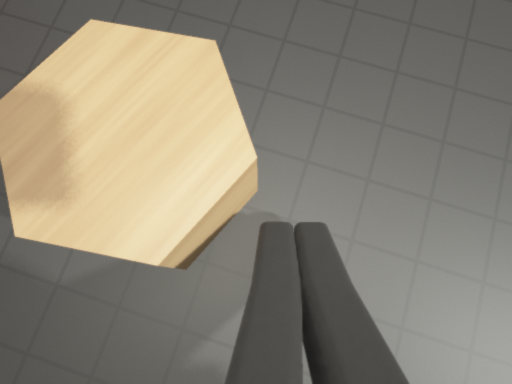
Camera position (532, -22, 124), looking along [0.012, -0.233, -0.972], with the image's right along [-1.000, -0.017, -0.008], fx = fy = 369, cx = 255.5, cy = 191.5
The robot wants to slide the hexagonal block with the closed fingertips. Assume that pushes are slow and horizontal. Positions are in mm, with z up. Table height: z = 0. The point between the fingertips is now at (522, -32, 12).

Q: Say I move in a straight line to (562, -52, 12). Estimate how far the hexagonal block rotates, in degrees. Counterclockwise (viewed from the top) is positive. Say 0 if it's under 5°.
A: 0

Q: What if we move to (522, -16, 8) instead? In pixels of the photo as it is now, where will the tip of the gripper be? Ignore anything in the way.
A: (291, 299)

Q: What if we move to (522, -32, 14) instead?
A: (293, 246)

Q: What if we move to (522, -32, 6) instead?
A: (291, 248)

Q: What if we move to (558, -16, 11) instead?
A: (170, 299)
